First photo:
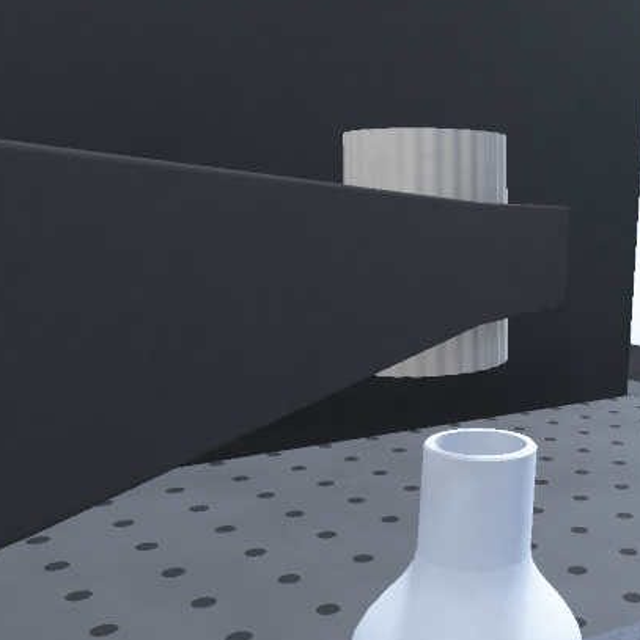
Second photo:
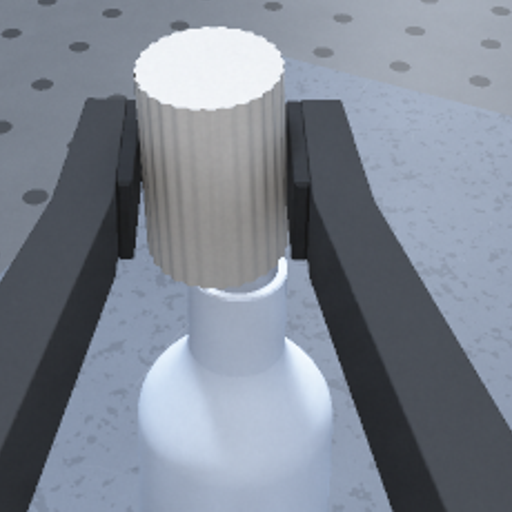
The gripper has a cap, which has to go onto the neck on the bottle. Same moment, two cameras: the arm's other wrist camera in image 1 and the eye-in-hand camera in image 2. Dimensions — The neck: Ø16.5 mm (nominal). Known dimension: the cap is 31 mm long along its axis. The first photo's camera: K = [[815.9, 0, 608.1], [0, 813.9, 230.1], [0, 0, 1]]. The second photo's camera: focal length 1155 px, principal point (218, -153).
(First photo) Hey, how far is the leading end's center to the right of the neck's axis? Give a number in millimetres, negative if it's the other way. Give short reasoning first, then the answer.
Leading end at (428, 360), neck at (480, 442)
Gap along the axis ≈ 12.9 mm
Pushed straight on, it lands at (422, 453)
Its miss has a component of 57.2 px left
Scale that way ≈ 7.12 px/mm
Offset = 57.2 / 7.12 = 8.0 mm
Answer: -8.0
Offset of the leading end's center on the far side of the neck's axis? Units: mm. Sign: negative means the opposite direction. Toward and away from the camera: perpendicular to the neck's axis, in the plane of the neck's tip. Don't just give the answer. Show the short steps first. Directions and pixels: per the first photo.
The first photo: leading end at (428, 360), neck at (480, 442)
The second photo: leading end at (218, 238), neck at (237, 265)
Let g be the gap along the axis, d the offset away from the first photo's camera, and s the offset to the right in the first photo
s ≈ -8.0 mm
In the first photo it looks 10.8 mm out along the axis: 0.96 g + 0.27 d + 0.01 s = 10.8
In the second photo it looks -3.1 mm across the axis (right is positive): -0.58 d + 0.82 s = -3.1
Solving: g = 13.0 mm, d = -6.0 mm
Answer: -6.0
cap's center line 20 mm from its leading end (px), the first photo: (427, 216)
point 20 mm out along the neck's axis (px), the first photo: (489, 307)
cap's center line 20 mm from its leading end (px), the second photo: (212, 130)
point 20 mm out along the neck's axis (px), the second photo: (239, 162)
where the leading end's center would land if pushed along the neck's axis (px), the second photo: (217, 305)
